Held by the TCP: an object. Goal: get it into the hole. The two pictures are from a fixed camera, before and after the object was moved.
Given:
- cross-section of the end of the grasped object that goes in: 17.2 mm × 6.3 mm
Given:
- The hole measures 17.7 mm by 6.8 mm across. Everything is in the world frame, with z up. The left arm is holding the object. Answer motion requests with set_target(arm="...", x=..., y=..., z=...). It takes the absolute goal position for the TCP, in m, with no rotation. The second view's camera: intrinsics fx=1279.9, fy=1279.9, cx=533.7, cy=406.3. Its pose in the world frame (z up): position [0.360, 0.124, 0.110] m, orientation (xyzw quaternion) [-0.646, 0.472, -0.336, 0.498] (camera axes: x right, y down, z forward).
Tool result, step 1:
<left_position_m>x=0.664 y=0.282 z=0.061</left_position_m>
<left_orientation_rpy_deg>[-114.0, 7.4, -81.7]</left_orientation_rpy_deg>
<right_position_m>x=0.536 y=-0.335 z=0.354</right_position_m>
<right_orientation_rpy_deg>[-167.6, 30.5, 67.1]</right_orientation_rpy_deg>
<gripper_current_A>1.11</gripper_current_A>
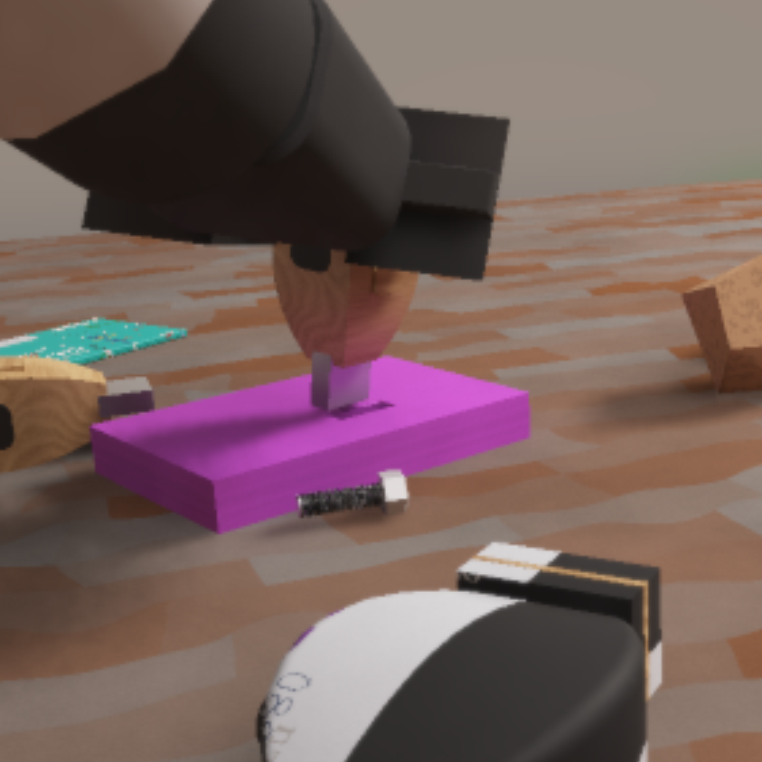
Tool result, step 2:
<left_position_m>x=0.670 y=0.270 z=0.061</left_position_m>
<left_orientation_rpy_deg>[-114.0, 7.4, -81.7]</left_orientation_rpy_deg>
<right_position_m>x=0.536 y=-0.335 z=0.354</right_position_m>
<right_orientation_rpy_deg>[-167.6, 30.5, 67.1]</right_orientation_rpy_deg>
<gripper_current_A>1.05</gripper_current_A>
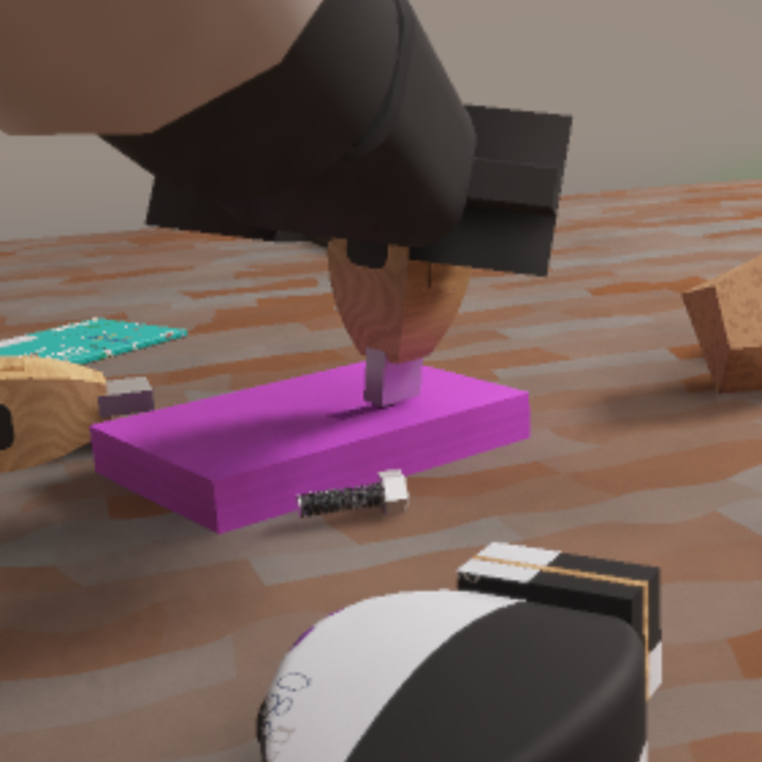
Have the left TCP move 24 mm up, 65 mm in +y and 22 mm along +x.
set_target(arm="left", x=0.692, y=0.335, z=0.085)
